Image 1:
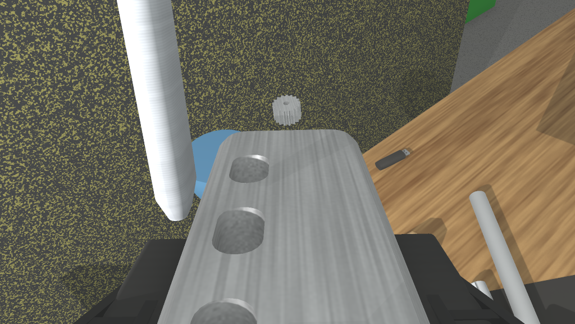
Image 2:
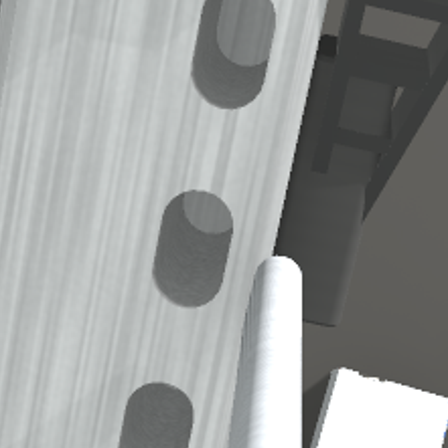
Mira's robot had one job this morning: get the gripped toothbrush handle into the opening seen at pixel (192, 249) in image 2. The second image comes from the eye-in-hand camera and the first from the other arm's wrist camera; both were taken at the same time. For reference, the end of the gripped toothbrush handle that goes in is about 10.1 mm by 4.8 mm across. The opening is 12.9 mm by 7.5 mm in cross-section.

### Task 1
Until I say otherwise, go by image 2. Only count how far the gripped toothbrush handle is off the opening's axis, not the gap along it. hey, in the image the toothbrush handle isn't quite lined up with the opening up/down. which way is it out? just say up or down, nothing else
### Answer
down
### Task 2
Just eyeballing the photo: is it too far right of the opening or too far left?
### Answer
It's too far right.
